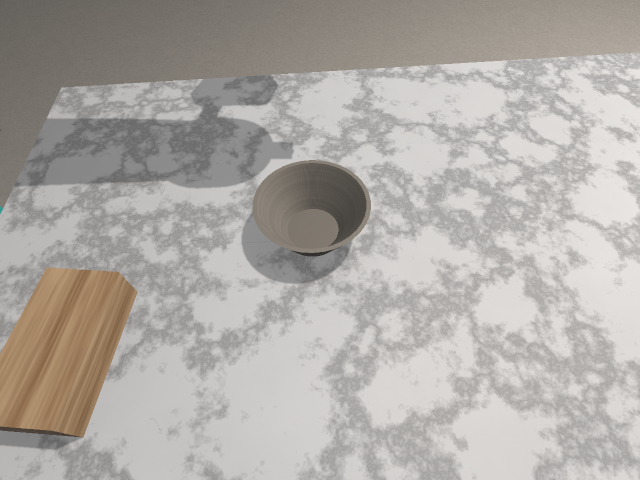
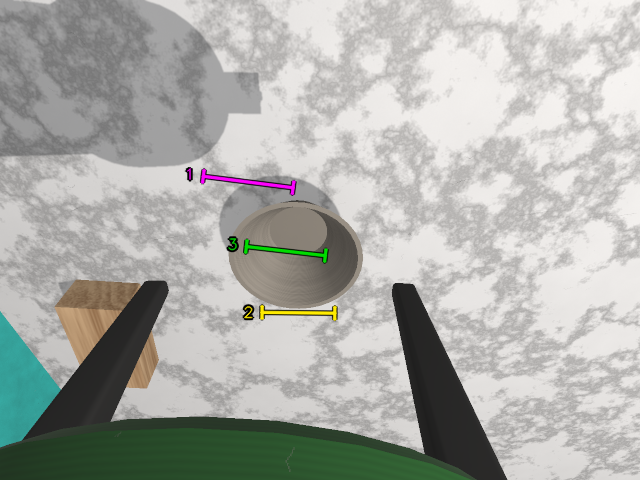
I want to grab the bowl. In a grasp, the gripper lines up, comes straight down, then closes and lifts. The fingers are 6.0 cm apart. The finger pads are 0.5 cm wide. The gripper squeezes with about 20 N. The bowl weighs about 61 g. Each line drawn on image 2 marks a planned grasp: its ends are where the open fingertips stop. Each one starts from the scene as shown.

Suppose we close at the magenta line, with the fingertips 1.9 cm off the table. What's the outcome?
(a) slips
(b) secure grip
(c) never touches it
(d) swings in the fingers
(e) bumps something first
e

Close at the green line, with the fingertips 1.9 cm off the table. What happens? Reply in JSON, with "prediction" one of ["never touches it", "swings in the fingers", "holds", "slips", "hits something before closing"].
{"prediction": "hits something before closing"}
